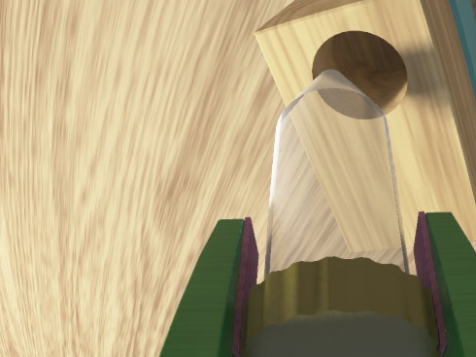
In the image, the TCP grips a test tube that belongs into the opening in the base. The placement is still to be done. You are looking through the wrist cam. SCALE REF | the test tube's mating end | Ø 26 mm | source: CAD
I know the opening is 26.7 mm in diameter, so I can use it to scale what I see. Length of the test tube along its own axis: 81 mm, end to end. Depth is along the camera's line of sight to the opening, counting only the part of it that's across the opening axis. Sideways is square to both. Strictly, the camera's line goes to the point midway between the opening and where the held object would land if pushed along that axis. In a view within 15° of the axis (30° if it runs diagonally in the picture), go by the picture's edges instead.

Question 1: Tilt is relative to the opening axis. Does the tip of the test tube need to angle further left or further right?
Further right
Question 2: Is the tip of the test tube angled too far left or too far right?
Too far left
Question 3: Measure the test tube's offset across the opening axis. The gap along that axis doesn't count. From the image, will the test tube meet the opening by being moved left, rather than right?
No
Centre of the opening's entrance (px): [358, 76]
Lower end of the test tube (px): [330, 79]
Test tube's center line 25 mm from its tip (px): [332, 139]
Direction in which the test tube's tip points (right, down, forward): [-0.05, -0.77, 0.63]
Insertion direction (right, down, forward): [0.24, -0.65, 0.72]
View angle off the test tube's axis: 33 degrees
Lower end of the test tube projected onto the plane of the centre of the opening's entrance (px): [336, 71]
